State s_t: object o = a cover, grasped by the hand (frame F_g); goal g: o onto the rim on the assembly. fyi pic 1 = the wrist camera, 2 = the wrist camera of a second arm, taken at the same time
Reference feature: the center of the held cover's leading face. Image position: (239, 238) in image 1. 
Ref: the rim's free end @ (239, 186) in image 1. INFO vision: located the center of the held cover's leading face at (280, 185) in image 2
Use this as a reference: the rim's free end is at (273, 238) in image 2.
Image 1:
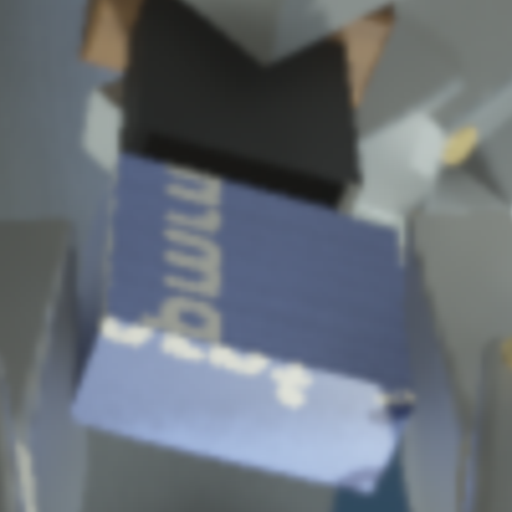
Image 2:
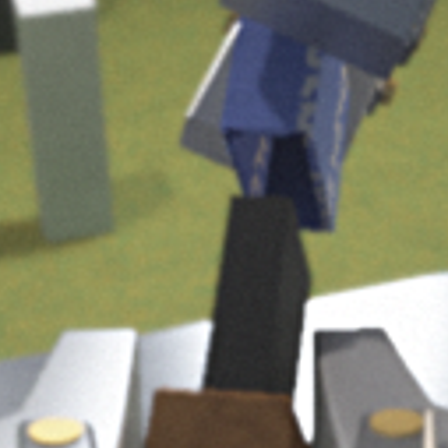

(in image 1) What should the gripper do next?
It's lined up and straight, so push it straight on.
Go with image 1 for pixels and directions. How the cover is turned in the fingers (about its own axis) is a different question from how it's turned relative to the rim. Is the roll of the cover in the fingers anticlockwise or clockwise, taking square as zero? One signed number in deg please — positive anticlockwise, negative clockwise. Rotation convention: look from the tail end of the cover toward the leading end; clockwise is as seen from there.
-20
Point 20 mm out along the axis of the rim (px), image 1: (242, 343)
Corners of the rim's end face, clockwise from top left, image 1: (137, 124), (363, 186), (336, 245), (114, 186)
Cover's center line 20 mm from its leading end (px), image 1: (243, 407)
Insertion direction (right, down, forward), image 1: [-0.04, -0.50, 0.87]
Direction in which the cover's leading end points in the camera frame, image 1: [-0.04, -0.50, 0.87]
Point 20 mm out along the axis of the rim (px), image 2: (294, 89)
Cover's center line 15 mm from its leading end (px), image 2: (295, 76)
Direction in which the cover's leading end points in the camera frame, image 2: [-0.12, 0.86, -0.49]
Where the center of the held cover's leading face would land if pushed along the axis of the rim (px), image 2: (272, 238)
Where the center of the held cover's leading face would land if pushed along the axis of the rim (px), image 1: (238, 187)
